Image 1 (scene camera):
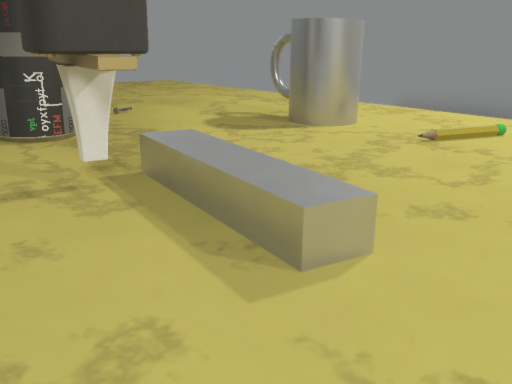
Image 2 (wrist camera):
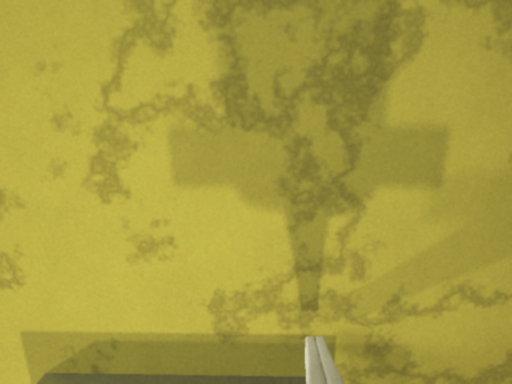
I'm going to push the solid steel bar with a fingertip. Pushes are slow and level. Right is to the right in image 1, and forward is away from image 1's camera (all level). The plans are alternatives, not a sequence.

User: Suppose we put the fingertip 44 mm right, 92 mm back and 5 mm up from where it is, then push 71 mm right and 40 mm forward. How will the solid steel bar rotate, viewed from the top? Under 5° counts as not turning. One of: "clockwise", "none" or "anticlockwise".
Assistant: anticlockwise

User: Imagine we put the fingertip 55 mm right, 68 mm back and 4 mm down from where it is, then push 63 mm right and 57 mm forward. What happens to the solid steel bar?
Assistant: It slides, and turns counterclockwise by about 50° (seen from above).

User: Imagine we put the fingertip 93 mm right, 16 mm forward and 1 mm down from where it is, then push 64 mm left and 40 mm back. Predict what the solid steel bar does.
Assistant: It slides, and turns counterclockwise by about 40° (seen from above).

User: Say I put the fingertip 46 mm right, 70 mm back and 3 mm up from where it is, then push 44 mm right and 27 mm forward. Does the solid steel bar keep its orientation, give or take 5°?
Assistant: No.

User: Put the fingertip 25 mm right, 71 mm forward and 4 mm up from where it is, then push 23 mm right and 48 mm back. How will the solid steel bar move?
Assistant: It slides along with almost no turn.

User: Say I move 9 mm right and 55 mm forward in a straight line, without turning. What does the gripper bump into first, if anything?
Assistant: Nothing
